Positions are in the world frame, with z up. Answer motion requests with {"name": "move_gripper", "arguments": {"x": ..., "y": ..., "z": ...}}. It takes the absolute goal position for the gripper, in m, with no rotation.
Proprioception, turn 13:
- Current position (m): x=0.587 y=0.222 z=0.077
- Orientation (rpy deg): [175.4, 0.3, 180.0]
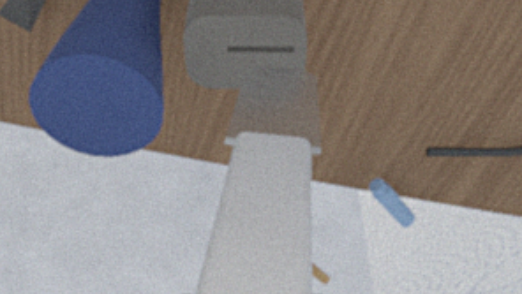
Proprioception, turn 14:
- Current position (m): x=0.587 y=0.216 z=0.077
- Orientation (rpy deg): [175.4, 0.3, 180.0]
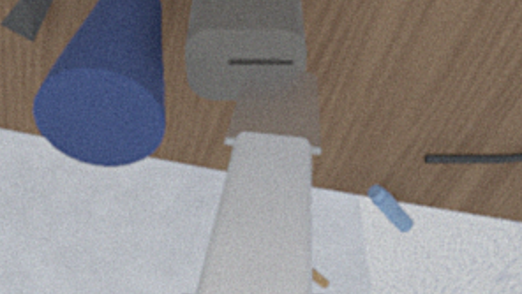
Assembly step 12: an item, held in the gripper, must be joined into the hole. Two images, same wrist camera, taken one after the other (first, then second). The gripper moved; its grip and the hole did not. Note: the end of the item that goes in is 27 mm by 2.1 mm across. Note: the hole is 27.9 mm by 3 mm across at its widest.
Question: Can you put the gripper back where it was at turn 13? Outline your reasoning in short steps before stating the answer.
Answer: Now at x=0.587 y=0.216 z=0.077
Move by x=0.000 y=0.006 z=0.000
x: 0.587 + 0.000 = 0.587
y: 0.216 + 0.006 = 0.222
z: 0.077 + 0.000 = 0.077
=> {"name": "move_gripper", "arguments": {"x": 0.587, "y": 0.222, "z": 0.077}}
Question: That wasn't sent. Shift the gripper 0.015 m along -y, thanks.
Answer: {"name": "move_gripper", "arguments": {"x": 0.587, "y": 0.201, "z": 0.077}}
